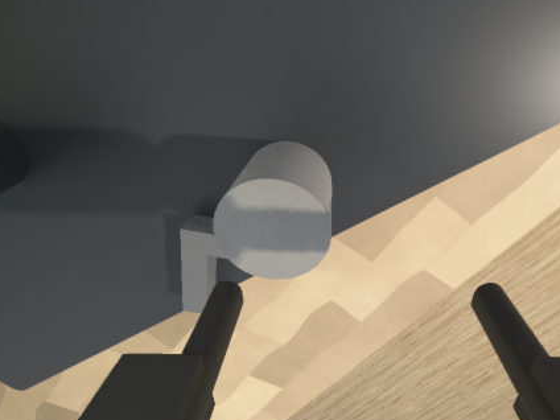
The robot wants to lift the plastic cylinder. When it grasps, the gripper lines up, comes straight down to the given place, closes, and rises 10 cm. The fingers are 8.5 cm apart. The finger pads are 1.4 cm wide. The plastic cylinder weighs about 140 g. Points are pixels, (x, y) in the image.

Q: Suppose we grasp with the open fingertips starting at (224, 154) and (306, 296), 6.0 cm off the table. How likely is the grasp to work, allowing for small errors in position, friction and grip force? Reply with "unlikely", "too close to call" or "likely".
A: too close to call
